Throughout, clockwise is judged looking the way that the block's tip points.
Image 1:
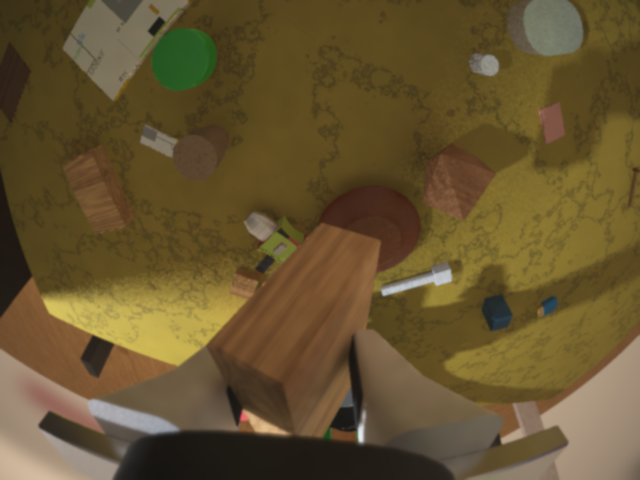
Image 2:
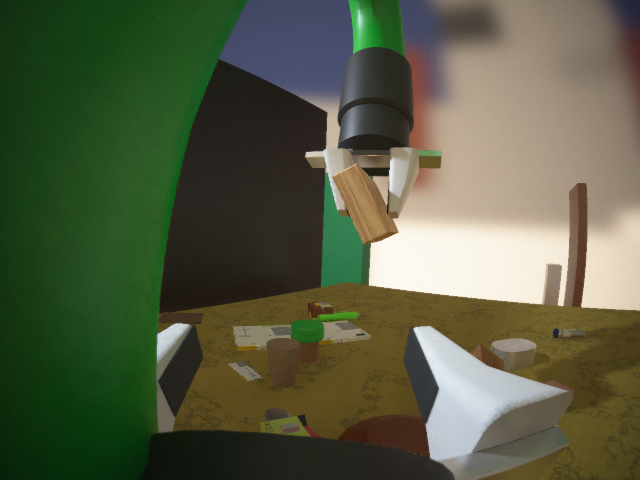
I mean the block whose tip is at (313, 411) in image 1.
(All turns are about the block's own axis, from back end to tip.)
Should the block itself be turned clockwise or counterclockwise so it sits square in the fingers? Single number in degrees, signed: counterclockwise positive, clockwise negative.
28
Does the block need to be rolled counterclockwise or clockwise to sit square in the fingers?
Counterclockwise
